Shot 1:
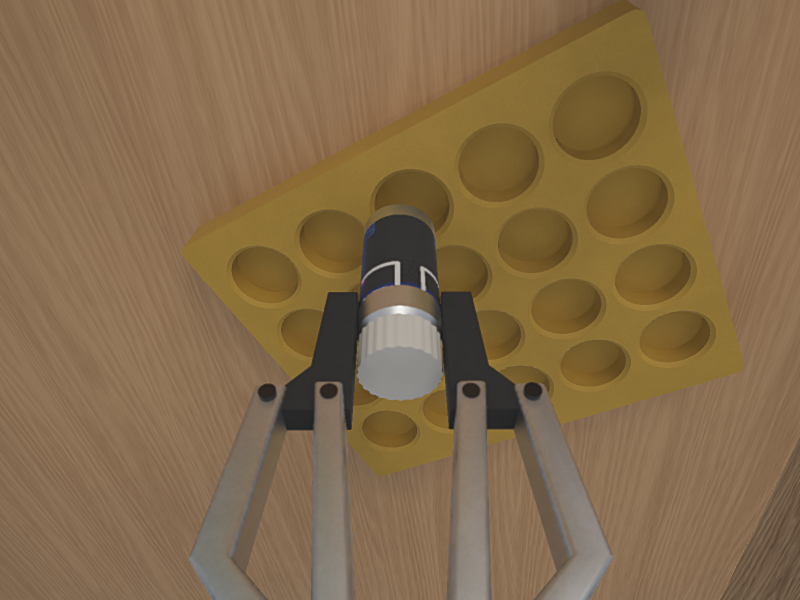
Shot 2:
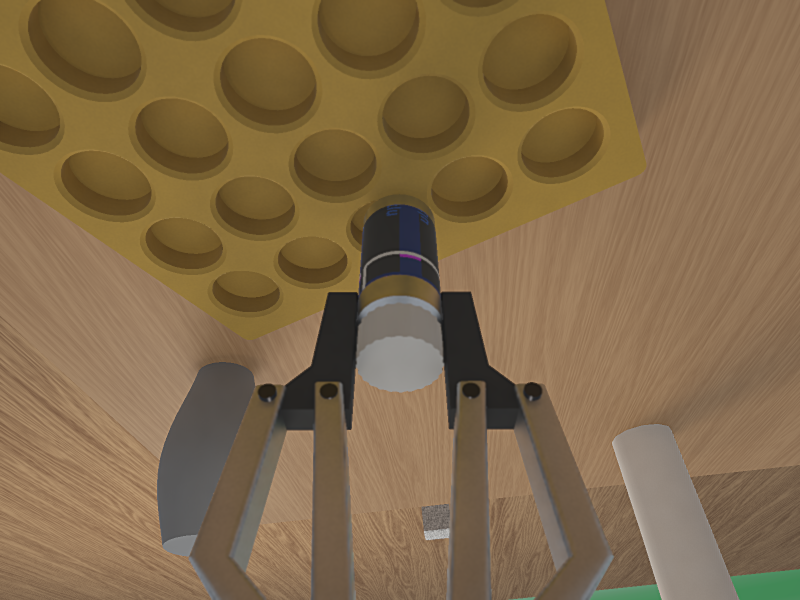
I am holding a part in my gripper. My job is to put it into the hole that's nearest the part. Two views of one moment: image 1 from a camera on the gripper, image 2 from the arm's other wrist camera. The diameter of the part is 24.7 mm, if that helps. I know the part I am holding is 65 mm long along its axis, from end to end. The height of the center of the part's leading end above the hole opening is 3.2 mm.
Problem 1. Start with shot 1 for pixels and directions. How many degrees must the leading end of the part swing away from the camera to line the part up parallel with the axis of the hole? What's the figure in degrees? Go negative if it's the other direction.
7
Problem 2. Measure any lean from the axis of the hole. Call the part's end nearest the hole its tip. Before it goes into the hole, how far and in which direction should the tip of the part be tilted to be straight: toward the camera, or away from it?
7° away from the camera
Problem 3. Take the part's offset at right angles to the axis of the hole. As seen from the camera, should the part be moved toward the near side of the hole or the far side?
near
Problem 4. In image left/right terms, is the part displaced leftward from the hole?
Yes
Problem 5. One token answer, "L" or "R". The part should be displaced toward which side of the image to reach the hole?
R
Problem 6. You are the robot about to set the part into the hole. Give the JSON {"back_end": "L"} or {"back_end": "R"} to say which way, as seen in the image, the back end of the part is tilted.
{"back_end": "R"}
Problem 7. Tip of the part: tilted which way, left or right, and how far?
5° to the left
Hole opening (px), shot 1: (411, 208)
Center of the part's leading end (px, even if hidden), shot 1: (399, 230)
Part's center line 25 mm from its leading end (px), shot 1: (399, 277)
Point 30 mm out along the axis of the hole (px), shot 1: (406, 253)
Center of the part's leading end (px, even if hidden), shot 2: (399, 221)
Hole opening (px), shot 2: (387, 229)
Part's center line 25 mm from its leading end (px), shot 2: (399, 268)
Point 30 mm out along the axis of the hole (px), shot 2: (393, 293)
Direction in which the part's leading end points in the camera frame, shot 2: [0.00, -0.70, 0.71]
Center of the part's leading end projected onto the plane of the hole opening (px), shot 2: (398, 215)
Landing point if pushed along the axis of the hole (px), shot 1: (399, 225)
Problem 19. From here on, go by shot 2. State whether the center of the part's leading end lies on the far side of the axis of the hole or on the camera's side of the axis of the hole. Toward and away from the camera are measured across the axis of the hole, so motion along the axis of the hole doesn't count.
Camera's side
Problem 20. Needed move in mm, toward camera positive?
-6.6 mm
